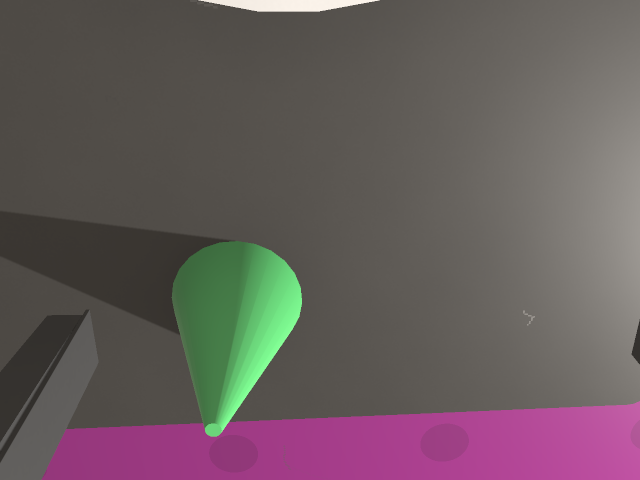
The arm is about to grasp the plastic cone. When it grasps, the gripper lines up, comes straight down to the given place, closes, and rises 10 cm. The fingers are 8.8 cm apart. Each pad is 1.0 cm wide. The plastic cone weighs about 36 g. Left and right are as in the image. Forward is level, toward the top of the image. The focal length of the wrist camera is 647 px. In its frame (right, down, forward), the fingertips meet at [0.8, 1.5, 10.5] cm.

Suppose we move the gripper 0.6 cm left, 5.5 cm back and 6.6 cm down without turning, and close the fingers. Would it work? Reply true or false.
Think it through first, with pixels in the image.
Open fingertips: [169, 372] and [471, 368]
Their height above the table: 4.3 cm
Way in: clear.
The fingers overlap it by 2.4 cm from their tips.
Width at the pads: 1.8 cm
Once gripped, the pads press on it about 15° from head-on.
Weight: about 36 g
Center of mass: [232, 328], 0.1 cm horizontally from the middle of where it's gripped
The pads can hold that.
Answer: true
